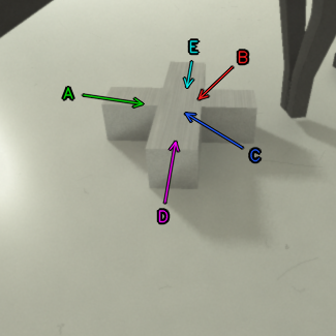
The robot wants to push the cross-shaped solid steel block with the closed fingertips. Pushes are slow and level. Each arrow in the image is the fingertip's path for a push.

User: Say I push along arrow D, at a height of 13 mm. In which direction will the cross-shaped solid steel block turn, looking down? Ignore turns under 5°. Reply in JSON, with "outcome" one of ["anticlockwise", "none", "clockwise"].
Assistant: {"outcome": "none"}

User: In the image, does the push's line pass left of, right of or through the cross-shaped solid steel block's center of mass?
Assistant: Through it

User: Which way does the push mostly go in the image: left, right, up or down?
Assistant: up

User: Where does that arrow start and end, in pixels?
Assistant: From (165, 202) to (175, 141)
